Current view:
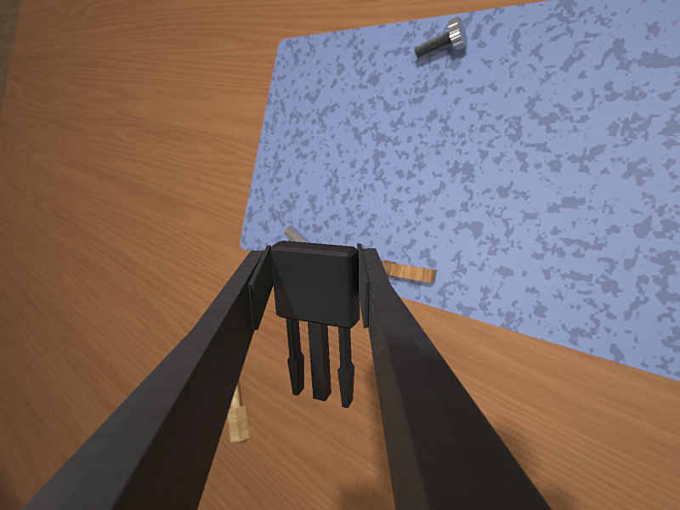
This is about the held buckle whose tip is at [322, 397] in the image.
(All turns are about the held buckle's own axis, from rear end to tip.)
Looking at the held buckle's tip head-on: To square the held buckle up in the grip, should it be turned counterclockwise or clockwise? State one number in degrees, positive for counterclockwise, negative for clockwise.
-24
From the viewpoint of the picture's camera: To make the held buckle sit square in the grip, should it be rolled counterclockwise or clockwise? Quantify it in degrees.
counterclockwise, 24°
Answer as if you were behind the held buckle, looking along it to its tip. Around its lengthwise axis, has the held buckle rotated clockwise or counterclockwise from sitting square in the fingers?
clockwise
